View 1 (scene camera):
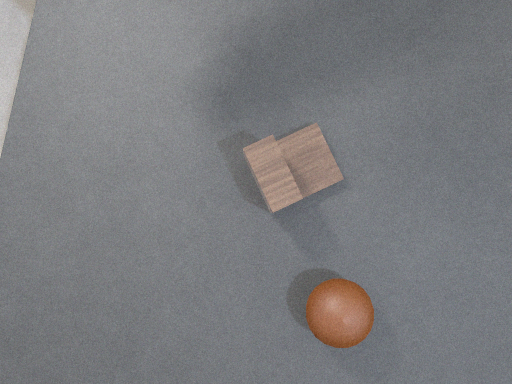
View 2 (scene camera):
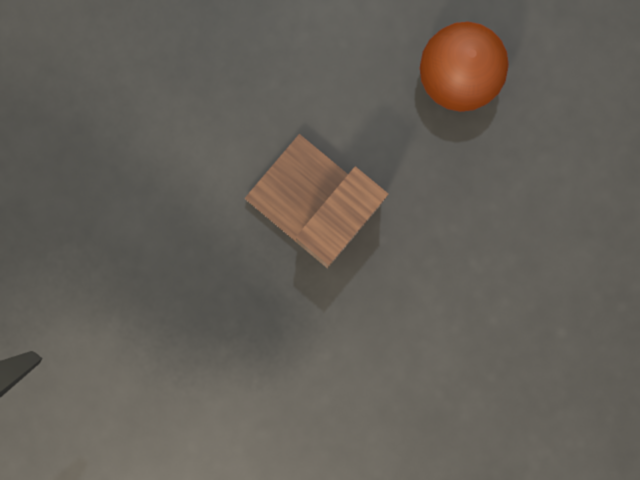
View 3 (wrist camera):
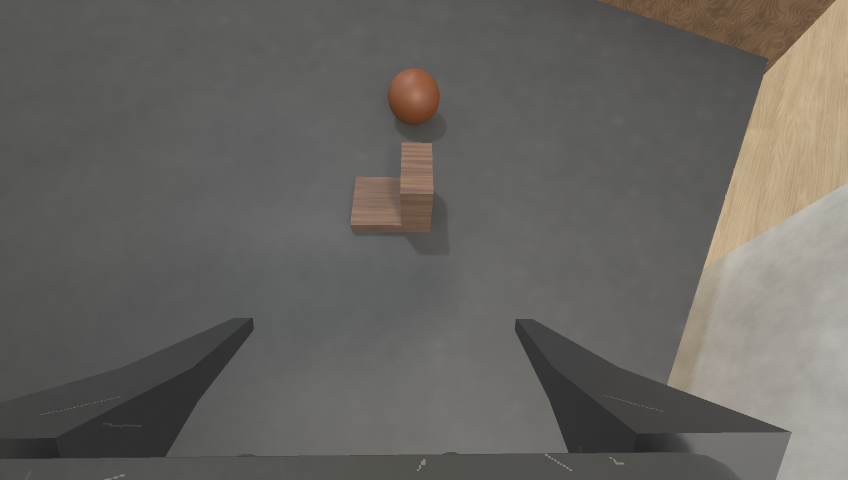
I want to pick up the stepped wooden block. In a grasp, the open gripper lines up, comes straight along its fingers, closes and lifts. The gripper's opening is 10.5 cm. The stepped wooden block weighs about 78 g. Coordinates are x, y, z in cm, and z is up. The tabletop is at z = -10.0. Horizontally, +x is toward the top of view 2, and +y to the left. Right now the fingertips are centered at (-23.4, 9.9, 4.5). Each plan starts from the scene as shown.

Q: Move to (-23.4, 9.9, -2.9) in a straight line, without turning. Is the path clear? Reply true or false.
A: true

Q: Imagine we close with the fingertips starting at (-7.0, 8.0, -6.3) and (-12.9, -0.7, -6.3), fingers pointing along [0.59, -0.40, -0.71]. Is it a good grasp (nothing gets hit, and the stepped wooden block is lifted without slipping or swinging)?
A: No

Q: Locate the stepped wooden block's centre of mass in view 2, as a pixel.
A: (329, 211)
